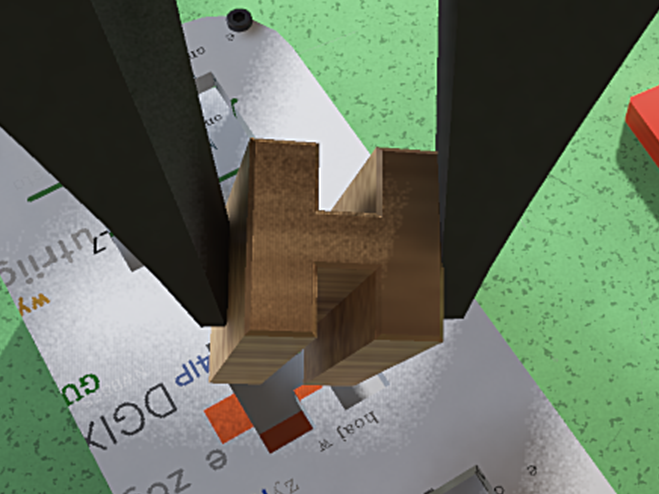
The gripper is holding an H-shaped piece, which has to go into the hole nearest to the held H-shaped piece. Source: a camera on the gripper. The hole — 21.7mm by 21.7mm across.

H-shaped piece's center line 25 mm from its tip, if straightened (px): [263, 228]
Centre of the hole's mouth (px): [297, 364]
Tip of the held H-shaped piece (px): [283, 313]
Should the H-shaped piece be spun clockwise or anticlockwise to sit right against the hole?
anticlockwise
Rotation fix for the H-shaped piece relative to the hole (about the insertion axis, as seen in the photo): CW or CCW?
CCW
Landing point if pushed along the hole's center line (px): [295, 366]
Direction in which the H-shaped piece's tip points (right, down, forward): [-0.25, 0.20, 0.95]
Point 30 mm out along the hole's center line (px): [277, 278]
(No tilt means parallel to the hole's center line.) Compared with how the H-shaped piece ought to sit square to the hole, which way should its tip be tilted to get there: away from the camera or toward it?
Toward it
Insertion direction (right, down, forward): [-0.01, 0.48, 0.88]
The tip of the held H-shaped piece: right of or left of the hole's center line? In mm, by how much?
0.4 mm left
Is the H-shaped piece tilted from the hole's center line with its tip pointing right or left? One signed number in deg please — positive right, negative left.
-9
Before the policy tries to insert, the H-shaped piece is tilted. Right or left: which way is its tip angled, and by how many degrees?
Left, 9 degrees
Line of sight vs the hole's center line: 24°
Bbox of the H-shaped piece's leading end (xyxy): [213, 245, 350, 382]
